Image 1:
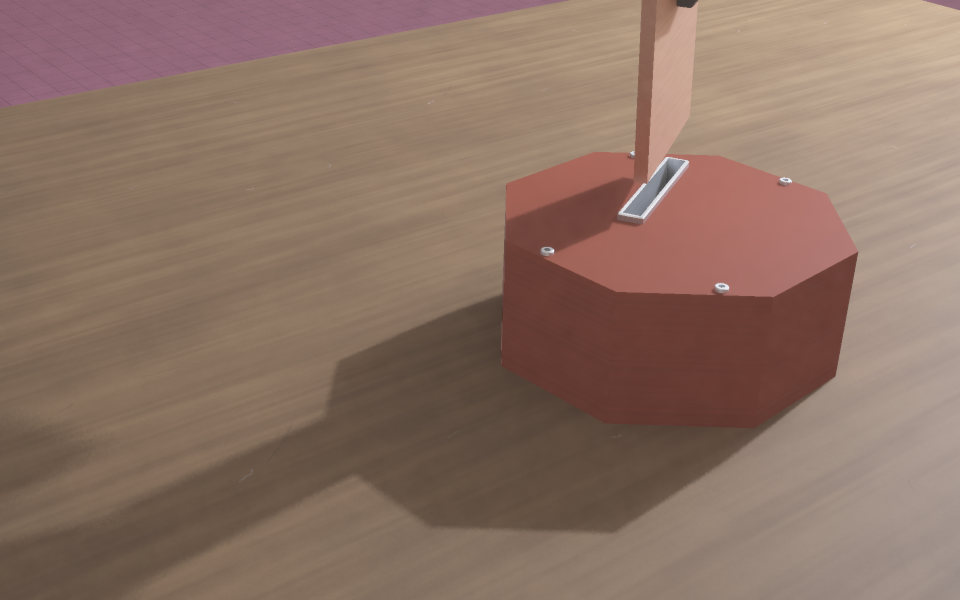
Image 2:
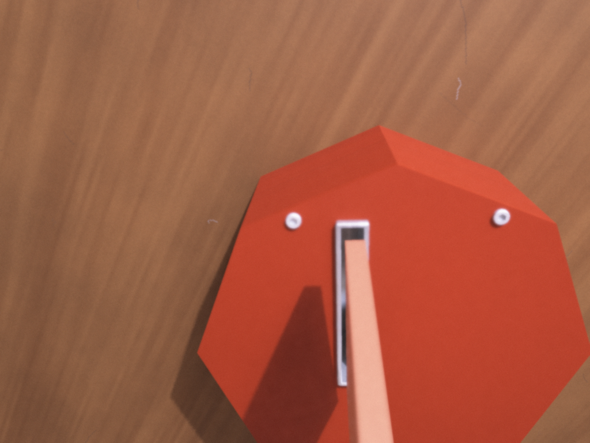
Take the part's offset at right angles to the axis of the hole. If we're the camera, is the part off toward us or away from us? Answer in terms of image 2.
toward us
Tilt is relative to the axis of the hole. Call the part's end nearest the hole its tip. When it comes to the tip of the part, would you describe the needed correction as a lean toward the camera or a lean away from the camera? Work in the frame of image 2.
Away
